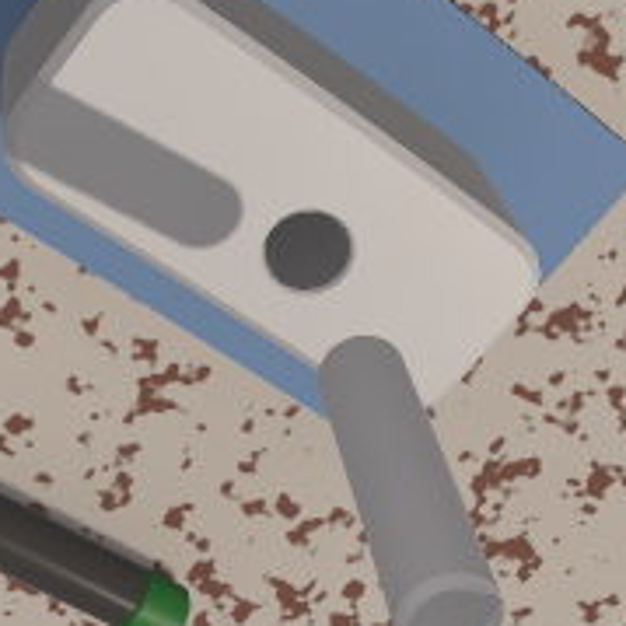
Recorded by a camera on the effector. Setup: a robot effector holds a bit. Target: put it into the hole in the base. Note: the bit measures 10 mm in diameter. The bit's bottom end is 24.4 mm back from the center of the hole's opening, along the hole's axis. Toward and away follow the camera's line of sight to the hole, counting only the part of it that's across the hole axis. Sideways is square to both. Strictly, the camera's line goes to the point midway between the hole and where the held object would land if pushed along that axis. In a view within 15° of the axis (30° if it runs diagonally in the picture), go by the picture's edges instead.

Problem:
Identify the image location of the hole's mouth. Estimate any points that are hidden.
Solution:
(307, 252)
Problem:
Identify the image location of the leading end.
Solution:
(360, 371)
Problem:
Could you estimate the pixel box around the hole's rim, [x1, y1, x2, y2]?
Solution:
[263, 212, 350, 291]
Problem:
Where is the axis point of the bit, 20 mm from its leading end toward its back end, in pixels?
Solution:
(394, 464)
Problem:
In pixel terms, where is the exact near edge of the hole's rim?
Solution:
(293, 215)
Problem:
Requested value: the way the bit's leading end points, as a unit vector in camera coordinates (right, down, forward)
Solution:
[0.02, -0.55, 0.84]
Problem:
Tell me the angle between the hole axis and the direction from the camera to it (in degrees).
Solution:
28
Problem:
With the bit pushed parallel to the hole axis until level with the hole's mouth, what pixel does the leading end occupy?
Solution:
(323, 271)
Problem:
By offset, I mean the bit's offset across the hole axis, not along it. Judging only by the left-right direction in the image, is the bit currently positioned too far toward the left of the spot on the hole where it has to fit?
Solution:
No
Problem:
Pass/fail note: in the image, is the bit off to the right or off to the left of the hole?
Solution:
Off to the right
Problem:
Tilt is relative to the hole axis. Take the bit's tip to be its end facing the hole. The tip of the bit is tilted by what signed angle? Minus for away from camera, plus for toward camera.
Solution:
-3°
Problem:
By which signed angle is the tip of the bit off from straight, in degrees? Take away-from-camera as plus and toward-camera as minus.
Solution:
+3°
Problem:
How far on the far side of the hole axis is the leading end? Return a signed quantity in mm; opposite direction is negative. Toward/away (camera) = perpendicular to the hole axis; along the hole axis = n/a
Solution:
3.2
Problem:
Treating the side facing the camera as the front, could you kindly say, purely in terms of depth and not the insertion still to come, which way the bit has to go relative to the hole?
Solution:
Toward the front
